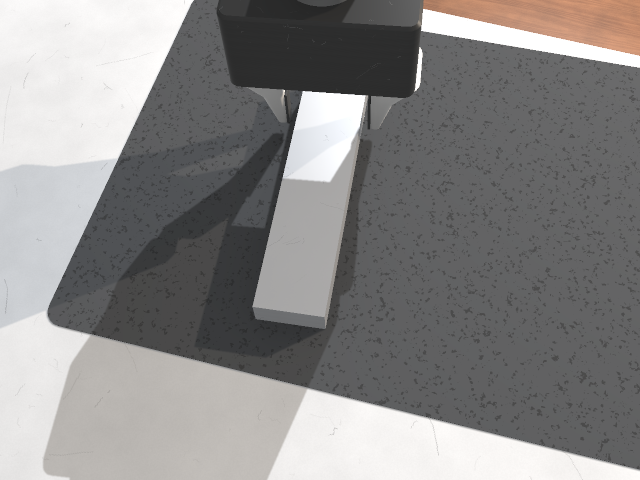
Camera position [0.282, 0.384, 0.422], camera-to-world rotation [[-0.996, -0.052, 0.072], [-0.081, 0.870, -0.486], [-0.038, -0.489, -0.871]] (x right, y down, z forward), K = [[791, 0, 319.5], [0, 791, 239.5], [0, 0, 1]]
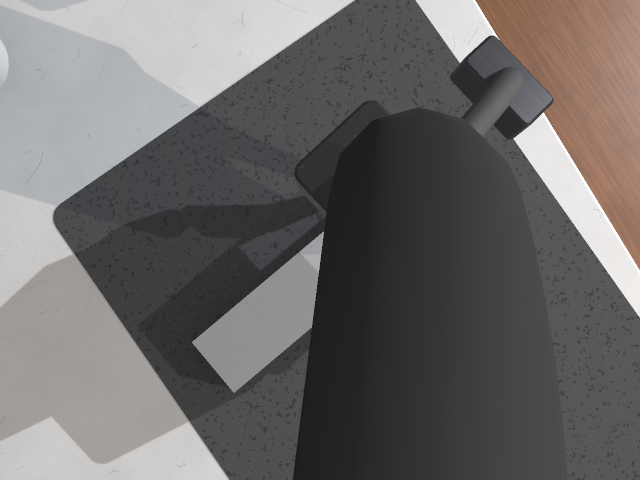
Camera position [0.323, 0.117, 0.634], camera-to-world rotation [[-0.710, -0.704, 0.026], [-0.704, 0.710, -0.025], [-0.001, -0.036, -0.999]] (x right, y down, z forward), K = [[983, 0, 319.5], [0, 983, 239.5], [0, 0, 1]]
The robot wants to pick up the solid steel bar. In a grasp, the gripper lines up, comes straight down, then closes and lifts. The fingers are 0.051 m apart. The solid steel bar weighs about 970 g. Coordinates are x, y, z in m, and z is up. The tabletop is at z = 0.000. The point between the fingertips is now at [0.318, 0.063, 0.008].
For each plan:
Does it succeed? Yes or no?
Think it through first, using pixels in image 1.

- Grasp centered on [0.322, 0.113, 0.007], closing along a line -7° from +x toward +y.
Open fingertips: [276, 178] and [356, 190]
Their height above the table: 0.007 m
Way in: clear.
The fingers overlap it by 0.010 m from their tips.
Width at the pads: 0.041 m
Once gripped, the pads press on it head-on.
Weight: about 970 g
Center of mass: [316, 189], 0.005 m horizontally from the middle of where it's gripped
The pads can hold that.
Answer: Yes
